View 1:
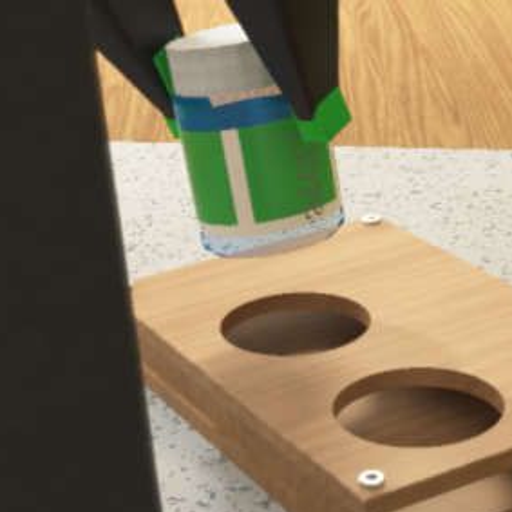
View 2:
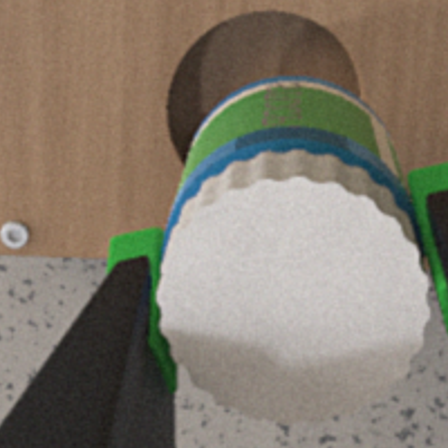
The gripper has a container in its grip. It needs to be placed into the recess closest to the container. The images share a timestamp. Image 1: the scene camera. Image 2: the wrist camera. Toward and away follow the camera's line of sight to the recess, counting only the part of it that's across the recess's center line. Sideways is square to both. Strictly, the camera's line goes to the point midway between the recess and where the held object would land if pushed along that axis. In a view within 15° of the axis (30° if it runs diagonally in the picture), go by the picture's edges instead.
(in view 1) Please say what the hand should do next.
Tilt the container's tail end 6.4° right and 5.9° to the near side, pivoting on its leading end. Shift the container 4.3 mm right and 4.4 mm to the far side. Then push it straight in.
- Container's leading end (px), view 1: (274, 237)
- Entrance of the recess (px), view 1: (295, 322)
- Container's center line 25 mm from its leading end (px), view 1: (258, 148)
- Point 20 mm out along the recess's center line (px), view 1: (291, 257)
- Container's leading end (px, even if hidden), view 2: (292, 174)
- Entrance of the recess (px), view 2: (266, 110)
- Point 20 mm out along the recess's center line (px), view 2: (279, 133)
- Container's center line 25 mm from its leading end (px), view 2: (292, 223)
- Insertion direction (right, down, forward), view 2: [-0.06, -0.23, 0.97]
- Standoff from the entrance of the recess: 28.2 mm
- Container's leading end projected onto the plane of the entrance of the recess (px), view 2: (273, 137)
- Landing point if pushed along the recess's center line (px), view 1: (280, 330)
